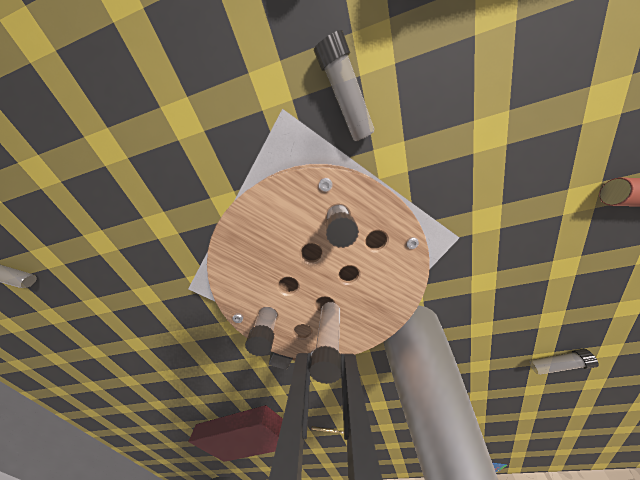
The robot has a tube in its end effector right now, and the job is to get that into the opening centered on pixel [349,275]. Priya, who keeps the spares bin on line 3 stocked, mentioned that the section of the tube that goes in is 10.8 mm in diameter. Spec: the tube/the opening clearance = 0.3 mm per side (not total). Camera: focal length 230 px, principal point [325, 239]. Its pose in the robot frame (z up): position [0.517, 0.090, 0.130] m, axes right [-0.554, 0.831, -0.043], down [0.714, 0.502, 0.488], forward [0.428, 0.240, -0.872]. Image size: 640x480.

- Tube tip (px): [330, 309]
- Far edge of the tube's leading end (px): [331, 315]
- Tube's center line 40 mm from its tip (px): [325, 372]
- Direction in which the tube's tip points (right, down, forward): [0.08, -0.39, 0.92]
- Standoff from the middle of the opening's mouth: 3.2 mm
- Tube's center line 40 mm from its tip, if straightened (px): [335, 373]
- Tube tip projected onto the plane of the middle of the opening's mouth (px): [330, 305]
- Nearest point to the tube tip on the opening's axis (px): [349, 278]
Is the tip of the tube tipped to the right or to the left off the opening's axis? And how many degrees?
Right, 6°
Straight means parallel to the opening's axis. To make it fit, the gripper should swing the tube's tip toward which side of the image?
Left
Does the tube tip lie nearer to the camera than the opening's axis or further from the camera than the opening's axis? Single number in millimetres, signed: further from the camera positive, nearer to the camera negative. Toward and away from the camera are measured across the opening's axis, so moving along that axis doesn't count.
+19.1
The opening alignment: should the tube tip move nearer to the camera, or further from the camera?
Nearer
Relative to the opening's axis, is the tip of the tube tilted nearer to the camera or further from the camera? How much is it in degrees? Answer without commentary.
Further, 1°
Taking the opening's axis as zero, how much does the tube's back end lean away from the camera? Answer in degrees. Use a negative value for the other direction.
-1
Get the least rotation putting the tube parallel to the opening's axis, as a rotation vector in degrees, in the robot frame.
[-5, -3, -1]
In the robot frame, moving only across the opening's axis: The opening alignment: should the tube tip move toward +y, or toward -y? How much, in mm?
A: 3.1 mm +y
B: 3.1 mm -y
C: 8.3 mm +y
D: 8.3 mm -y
B
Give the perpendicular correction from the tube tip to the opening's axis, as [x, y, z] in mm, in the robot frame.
[-22.6, -3.1, -2.9]
